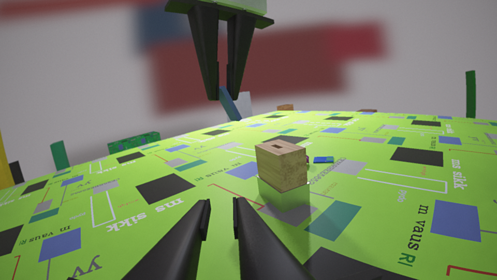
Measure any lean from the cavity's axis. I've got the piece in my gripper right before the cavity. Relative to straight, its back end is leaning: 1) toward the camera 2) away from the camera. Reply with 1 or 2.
1
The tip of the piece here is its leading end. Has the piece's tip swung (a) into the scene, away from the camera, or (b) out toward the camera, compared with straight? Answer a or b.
a
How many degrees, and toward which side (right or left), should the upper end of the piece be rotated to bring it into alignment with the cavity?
18° to the right
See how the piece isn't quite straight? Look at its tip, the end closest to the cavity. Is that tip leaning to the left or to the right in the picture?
Right
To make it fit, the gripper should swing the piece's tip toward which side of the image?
Left
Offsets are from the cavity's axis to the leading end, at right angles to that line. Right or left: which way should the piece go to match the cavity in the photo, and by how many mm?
Right, 37.7 mm
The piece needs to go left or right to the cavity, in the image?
Right
